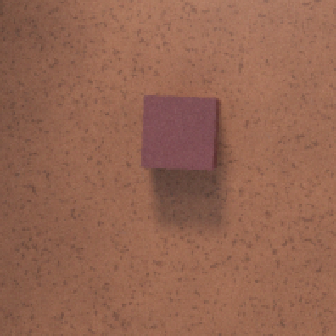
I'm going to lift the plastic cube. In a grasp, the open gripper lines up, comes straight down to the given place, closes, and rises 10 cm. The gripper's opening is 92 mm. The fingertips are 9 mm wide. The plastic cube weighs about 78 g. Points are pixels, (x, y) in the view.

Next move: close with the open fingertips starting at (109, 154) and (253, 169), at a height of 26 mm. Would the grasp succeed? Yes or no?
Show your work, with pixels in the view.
Way in: clear.
The fingers overlap it by 19 mm from their tips.
Width at the pads: 44 mm
Once gripped, the pads press on it head-on.
Weight: about 78 g
Center of mass: (181, 132), 20 mm horizontally from the middle of where it's gripped
The pads can hold that.
Answer: Yes
